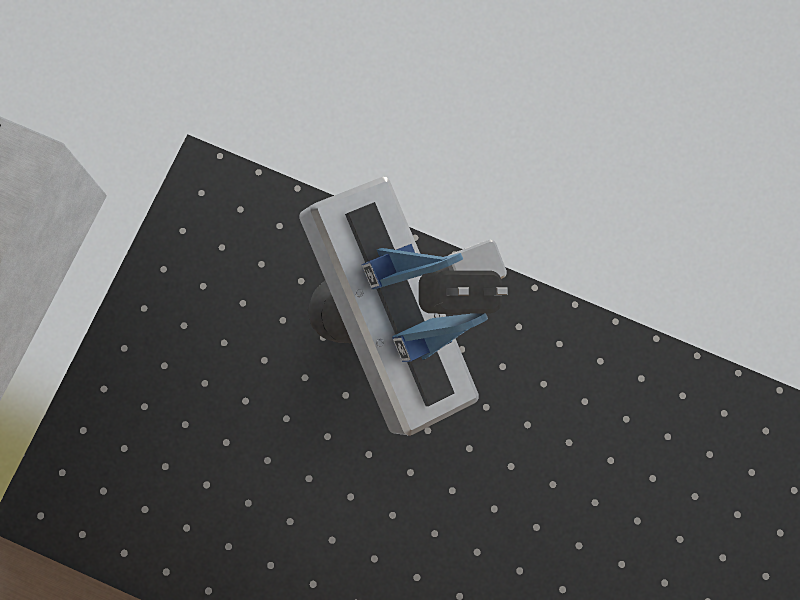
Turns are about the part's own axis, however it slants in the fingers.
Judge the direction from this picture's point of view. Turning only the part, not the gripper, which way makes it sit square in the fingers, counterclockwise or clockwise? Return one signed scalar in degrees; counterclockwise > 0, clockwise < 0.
22
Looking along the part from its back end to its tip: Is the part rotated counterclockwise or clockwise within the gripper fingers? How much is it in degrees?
counterclockwise, 22 degrees
